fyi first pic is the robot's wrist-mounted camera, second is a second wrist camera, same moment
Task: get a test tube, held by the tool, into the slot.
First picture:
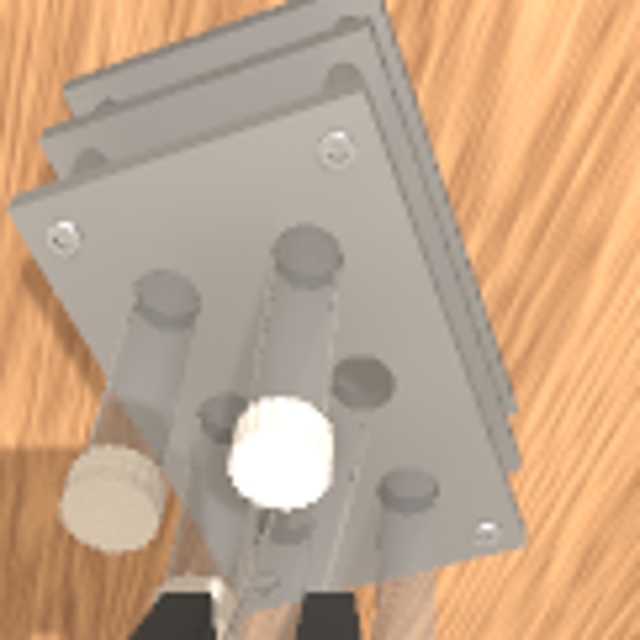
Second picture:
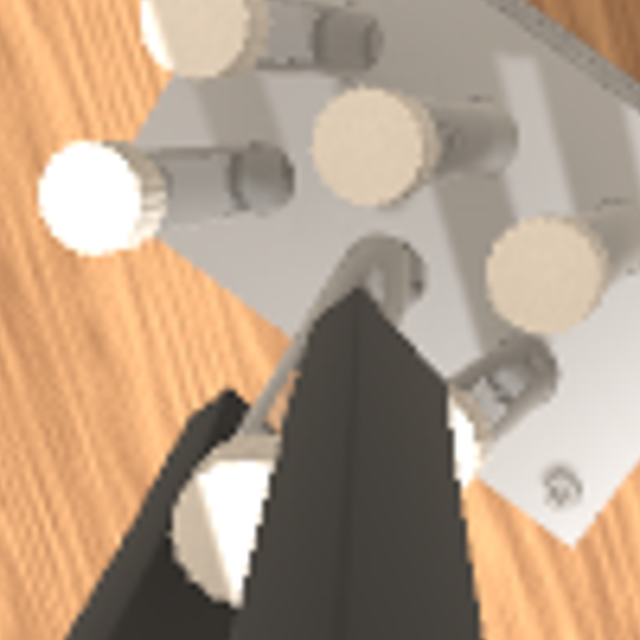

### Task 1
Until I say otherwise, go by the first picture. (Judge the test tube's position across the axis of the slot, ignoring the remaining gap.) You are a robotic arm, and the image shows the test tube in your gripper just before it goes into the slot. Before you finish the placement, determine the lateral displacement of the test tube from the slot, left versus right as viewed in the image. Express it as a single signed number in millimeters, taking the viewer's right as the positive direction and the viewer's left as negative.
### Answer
-3 mm
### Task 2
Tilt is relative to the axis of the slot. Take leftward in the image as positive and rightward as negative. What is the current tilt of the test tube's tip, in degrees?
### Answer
-6°
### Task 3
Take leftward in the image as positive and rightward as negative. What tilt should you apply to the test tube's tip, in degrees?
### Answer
6°
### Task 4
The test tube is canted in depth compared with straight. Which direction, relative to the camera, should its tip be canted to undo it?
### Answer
Toward the camera
